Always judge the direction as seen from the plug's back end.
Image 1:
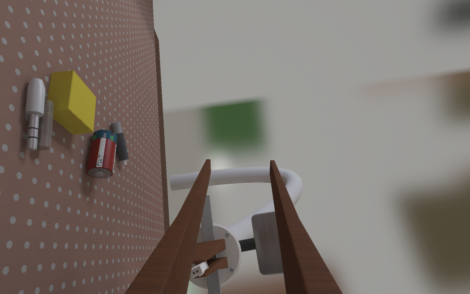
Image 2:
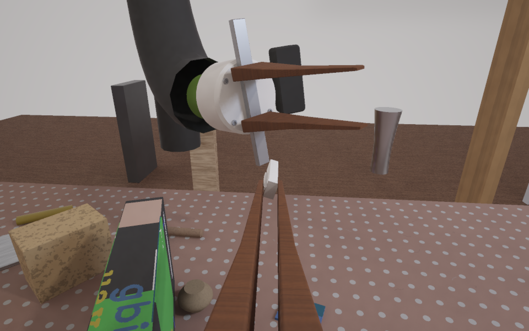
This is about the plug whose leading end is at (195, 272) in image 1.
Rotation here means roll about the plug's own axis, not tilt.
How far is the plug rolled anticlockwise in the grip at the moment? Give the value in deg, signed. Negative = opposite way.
-17
